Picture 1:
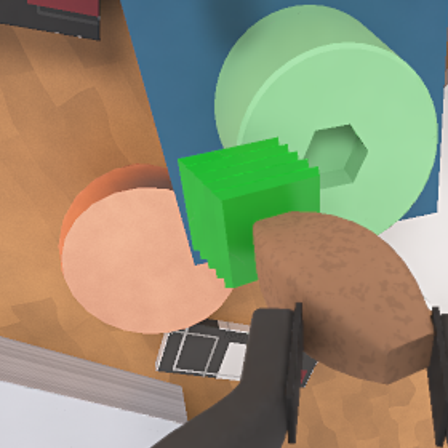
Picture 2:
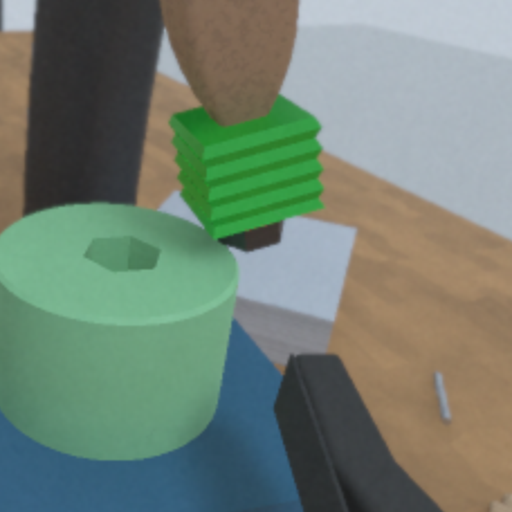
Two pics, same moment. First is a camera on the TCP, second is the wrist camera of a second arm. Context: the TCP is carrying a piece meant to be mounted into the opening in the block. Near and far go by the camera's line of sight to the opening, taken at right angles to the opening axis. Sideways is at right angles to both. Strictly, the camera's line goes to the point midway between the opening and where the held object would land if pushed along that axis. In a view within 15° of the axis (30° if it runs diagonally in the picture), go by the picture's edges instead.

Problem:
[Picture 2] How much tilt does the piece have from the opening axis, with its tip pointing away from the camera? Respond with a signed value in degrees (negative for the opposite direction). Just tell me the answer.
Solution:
+7
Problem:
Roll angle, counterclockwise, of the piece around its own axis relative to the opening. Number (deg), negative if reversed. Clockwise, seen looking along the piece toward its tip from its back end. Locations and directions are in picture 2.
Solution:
-5
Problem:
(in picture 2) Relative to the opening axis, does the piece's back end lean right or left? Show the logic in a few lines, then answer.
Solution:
Tip at (251, 234)
30 mm back along its center line: (237, 103)
If it were straight, that would be at (275, 97)
The difference has a component of 37.6 px left
At about 5.29 px/mm, that's 37.6 / 5.29 = 7.1 mm
Its back end leans asin(7.1 / 30) = 14° that way, so its tip points right
Answer: left
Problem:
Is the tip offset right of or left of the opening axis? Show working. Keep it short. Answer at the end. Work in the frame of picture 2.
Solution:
Tip at (251, 234), opening at (122, 253)
Gap along the axis ≈ 2.5 mm
Pushed straight in, it lands at (249, 244)
Its miss has a component of 124.7 px right
Scale that way ≈ 4.78 px/mm
Offset = 124.7 / 4.78 = 26.1 mm
Answer: right
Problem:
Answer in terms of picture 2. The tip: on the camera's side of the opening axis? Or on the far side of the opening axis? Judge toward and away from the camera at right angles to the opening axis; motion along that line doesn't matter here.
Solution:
far side
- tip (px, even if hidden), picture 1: (219, 180)
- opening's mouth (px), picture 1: (335, 157)
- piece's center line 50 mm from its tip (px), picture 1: (332, 286)
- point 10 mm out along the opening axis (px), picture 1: (347, 176)
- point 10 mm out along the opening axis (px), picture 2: (126, 209)
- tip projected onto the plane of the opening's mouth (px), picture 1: (217, 175)
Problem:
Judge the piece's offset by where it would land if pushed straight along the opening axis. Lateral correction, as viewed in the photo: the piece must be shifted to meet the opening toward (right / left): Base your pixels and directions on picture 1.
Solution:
Right
